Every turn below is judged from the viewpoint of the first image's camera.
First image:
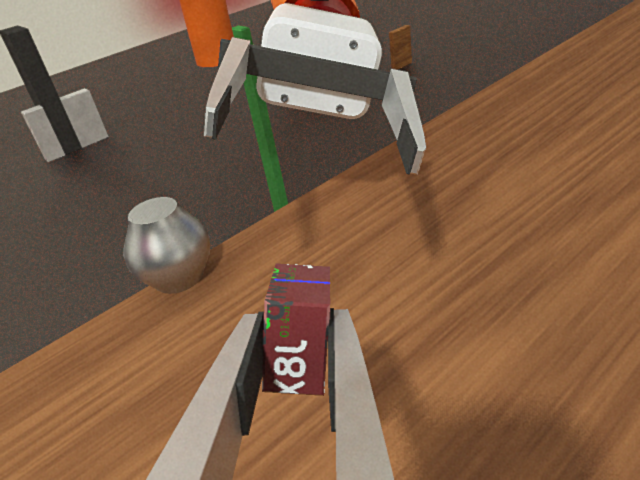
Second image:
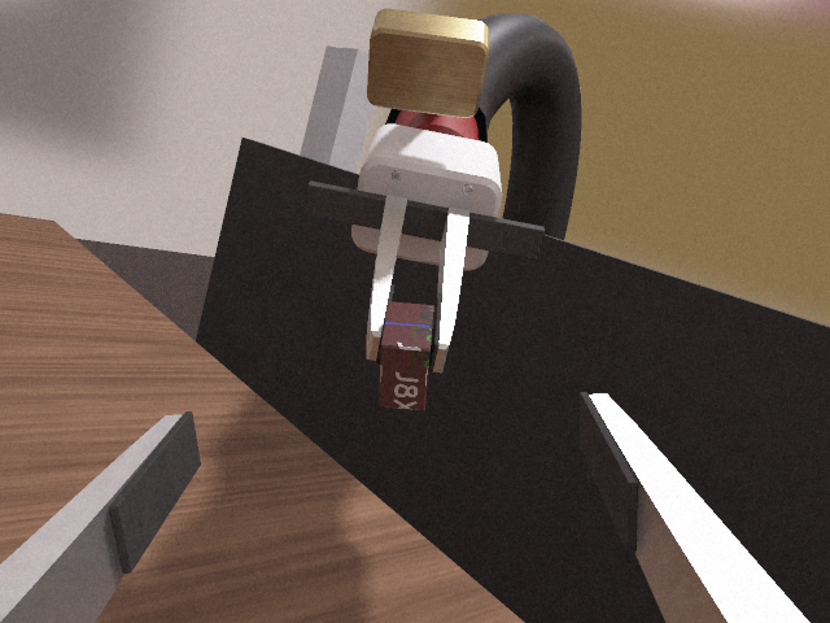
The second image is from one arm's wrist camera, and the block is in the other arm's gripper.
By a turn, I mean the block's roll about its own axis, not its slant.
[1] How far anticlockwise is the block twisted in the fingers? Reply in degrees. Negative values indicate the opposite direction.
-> -7
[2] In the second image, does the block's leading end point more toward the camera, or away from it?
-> Toward
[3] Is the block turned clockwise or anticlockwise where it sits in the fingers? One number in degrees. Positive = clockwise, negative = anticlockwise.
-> +7
